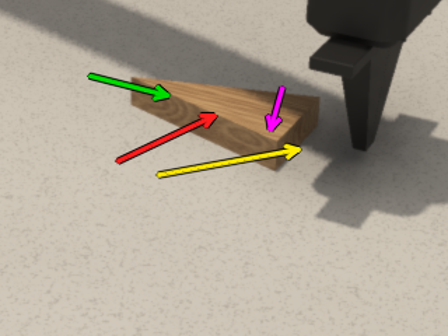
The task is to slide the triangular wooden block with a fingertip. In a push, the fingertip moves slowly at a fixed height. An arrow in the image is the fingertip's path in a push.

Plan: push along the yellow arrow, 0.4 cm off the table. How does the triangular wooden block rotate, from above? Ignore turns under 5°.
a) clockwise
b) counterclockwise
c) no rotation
b
